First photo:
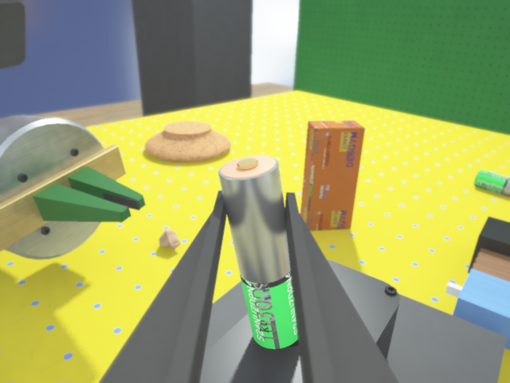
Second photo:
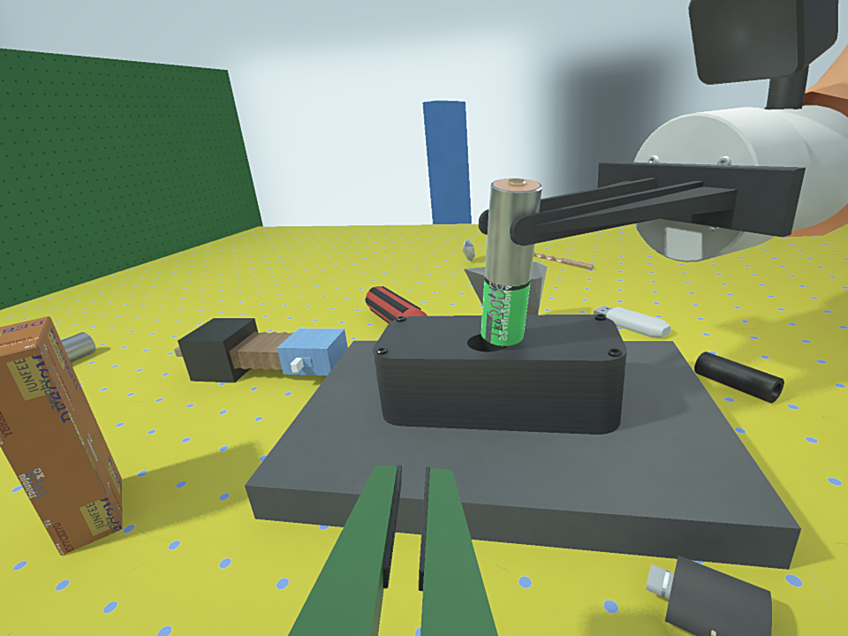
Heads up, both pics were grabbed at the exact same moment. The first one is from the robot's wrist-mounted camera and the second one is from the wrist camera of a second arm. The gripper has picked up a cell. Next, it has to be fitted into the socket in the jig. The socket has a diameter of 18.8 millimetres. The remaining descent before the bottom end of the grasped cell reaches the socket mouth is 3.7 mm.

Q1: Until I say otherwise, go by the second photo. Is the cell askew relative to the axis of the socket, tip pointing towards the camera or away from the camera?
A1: Away

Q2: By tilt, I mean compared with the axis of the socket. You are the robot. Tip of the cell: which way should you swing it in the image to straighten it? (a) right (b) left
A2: a

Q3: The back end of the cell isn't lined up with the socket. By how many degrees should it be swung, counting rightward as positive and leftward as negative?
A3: -6°

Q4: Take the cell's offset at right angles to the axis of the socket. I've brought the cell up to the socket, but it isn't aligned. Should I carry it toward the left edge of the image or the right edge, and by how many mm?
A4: The left edge, 6.1 mm

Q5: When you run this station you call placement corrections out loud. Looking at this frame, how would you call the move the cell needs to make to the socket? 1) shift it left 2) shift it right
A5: 1

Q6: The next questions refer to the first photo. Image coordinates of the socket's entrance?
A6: [285, 327]

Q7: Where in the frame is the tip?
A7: [277, 329]

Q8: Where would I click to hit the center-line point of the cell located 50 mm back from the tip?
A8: [255, 210]

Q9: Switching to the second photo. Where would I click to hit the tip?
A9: [502, 334]

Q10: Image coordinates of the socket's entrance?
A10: [488, 342]

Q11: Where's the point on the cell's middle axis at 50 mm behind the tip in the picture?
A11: [512, 224]

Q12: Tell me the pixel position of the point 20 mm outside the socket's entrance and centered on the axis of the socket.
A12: [486, 299]

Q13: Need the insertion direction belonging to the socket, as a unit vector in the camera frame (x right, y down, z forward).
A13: [0.09, 0.92, 0.38]

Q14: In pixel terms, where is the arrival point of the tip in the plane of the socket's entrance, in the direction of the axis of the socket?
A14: [502, 342]

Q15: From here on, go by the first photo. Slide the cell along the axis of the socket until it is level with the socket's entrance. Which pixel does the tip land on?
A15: [276, 337]
